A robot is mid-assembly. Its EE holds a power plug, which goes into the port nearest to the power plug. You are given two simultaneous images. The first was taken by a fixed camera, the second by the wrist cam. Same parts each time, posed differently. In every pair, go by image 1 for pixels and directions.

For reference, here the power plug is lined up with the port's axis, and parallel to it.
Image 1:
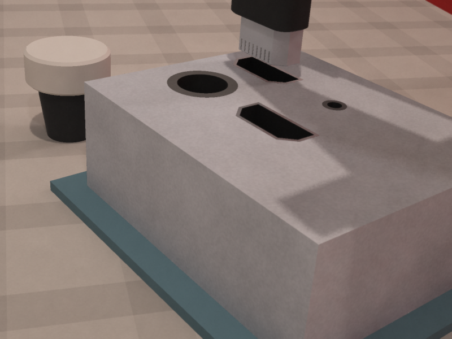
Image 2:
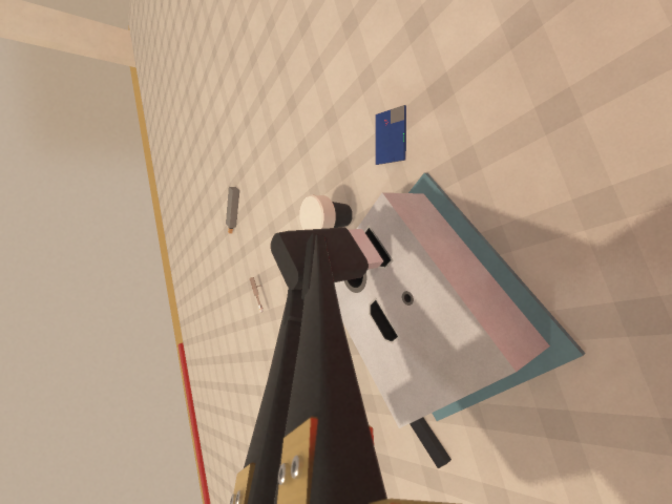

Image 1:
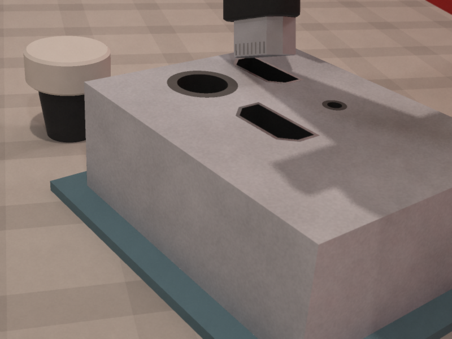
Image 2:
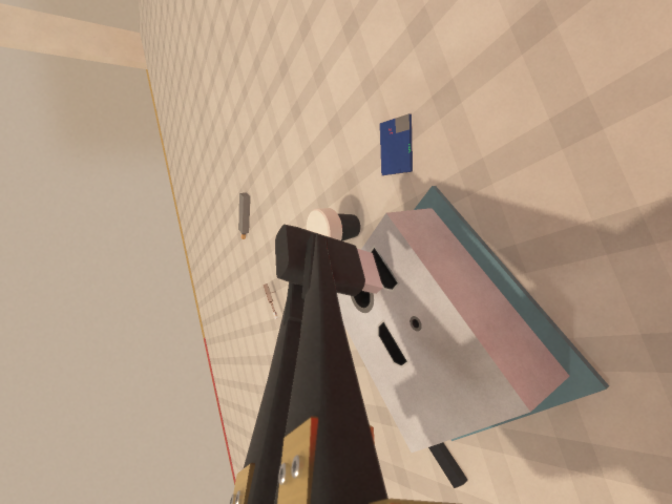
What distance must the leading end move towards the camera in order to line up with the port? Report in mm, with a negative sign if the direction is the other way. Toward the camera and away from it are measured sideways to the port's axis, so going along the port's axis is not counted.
-1.6
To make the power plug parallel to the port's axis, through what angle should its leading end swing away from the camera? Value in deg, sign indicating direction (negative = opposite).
22
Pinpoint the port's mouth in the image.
(263, 70)
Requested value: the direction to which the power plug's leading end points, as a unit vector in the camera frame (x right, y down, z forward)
[0.00, 0.99, 0.11]
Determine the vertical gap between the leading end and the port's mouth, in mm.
5.0

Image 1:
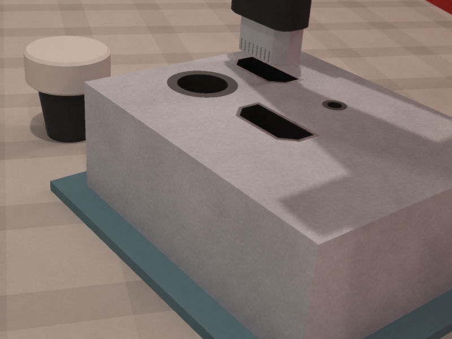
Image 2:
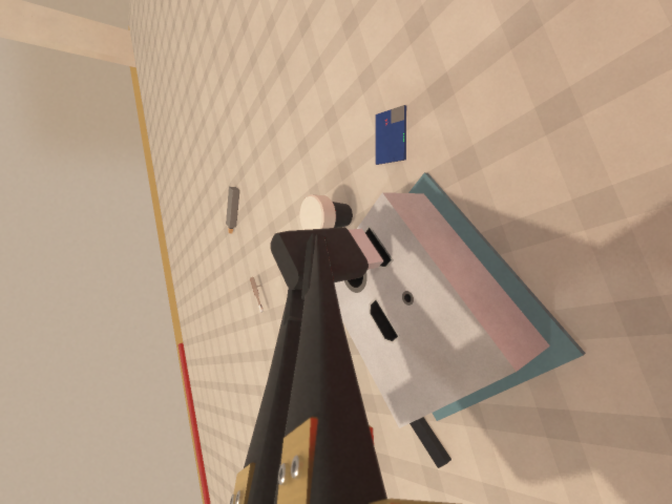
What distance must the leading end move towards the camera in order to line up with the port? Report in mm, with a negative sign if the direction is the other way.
0.0
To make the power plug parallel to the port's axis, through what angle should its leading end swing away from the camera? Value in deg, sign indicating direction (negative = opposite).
0
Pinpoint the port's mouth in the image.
(263, 70)
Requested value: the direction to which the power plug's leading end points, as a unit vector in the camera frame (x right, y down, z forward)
[-0.07, 0.88, 0.48]
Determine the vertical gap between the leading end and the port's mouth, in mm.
5.2

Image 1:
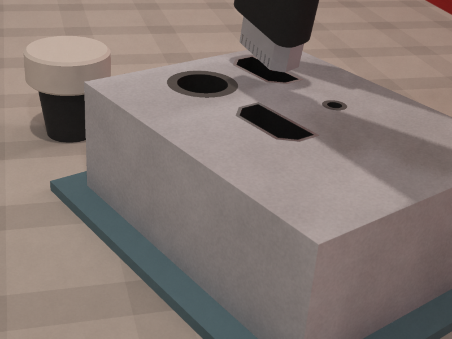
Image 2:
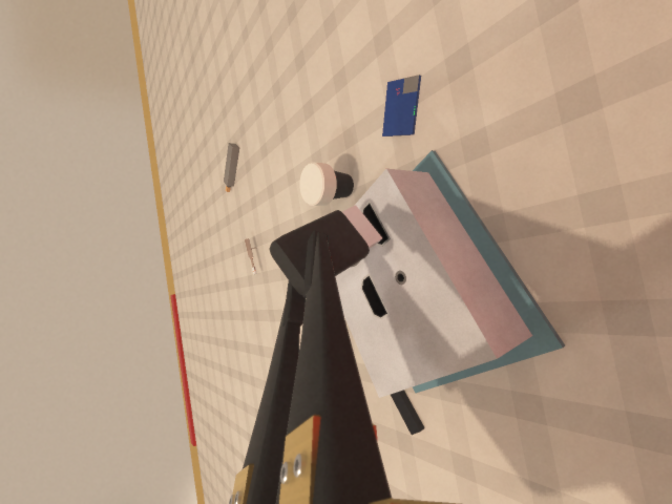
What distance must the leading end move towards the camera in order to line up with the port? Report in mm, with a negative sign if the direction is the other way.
0.0
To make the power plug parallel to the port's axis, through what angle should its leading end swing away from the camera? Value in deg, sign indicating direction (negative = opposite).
-18
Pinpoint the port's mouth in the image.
(263, 70)
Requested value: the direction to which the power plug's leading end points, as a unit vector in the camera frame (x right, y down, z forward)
[-0.11, 0.68, 0.72]
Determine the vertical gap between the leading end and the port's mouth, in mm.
5.9
